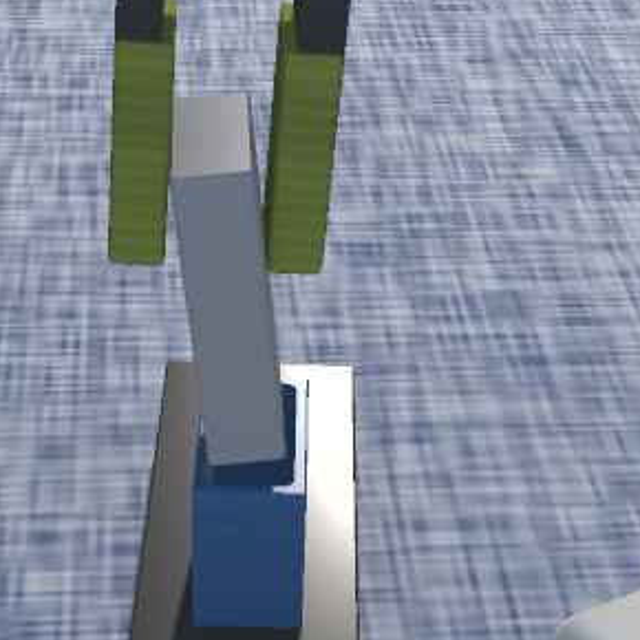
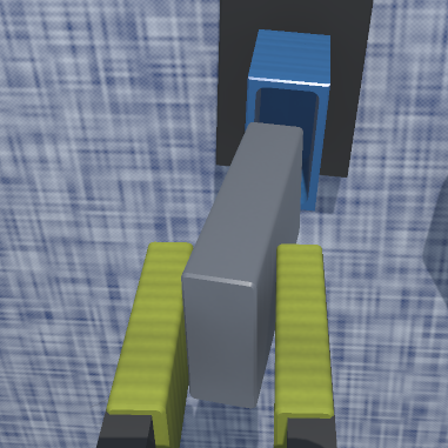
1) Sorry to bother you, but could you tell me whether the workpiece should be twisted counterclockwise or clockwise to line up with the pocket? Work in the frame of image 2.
Clockwise

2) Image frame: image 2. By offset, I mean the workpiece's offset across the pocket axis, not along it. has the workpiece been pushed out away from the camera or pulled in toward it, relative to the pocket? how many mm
pushed out away from the camera, 4.3 mm

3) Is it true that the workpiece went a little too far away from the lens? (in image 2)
Yes

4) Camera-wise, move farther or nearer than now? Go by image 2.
Nearer

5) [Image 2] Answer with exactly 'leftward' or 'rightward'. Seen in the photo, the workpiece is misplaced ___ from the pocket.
leftward

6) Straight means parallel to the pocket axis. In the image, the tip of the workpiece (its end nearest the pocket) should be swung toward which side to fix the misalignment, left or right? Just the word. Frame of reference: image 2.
left

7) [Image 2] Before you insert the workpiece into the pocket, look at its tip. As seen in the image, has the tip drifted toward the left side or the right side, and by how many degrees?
The right side, 7 degrees
